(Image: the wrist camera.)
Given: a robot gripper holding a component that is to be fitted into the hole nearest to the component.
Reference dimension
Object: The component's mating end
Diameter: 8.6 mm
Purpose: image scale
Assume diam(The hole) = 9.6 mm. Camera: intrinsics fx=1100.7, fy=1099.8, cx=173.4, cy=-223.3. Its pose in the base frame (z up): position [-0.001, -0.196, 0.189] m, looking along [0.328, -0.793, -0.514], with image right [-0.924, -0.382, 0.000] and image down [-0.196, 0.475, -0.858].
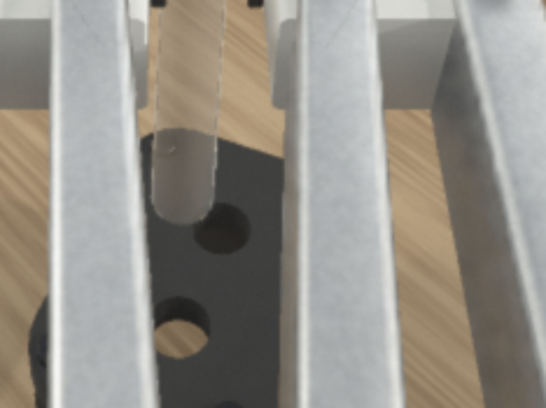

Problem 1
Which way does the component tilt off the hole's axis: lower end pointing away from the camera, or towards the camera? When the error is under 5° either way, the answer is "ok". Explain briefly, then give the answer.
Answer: Lower end at (181, 204)
30 mm back along its center line: (191, 20)
If it were straight, that would be at (182, 47)
The difference has a component of 29.4 px away from the camera
At about 5.59 px/mm, that's 29.4 / 5.59 = 5.3 mm
Its upper end leans asin(5.3 / 30) = 10° that way, so its lower end points towards the camera
Answer: towards
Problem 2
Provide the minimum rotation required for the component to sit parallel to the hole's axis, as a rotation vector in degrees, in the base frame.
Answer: [-10, -2, 0]
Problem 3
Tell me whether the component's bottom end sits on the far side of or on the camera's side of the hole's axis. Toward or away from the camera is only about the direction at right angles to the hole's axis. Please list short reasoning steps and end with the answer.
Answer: Lower end at (181, 204), hole at (178, 326)
Gap along the axis ≈ 22.4 mm
Pushed straight in, it lands at (181, 302)
Its miss has a component of 23.6 px away from the camera
Scale that way ≈ 6.28 px/mm
Offset = 23.6 / 6.28 = 3.8 mm
Answer: far side
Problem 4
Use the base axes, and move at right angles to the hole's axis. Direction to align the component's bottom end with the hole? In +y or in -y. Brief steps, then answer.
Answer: Move right ≈ -0.4 mm, along [-0.93, -0.37, 0.00]
Move away from the camera ≈ -3.8 mm, along [0.37, -0.93, 0.00]
y: -0.4 × -0.37 + -3.8 × -0.93 = 3.7 mm
Answer: +y
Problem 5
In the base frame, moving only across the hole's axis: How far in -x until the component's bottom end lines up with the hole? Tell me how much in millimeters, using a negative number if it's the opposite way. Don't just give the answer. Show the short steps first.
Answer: Move right ≈ -0.4 mm, along [-0.93, -0.37, 0.00]
Move away from the camera ≈ -3.8 mm, along [0.37, -0.93, 0.00]
x: -0.4 × -0.93 + -3.8 × 0.37 = -1.0 mm
Answer: +1.0
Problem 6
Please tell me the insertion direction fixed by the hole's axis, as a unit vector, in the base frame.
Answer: [0.00, 0.00, -1.00]
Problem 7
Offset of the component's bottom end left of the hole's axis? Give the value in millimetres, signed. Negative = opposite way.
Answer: -0.4
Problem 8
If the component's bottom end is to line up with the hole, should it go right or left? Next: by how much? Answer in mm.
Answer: left, 0.4 mm
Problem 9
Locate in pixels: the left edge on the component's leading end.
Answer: (153, 203)
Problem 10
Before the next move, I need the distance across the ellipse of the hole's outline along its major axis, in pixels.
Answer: 65 px
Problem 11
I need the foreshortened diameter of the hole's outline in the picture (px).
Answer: 61 px
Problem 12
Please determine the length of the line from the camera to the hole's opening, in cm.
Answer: 18.1 cm
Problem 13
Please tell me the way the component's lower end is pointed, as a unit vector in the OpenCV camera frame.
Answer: [-0.04, 0.93, 0.35]
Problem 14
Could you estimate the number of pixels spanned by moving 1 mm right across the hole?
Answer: 6.8
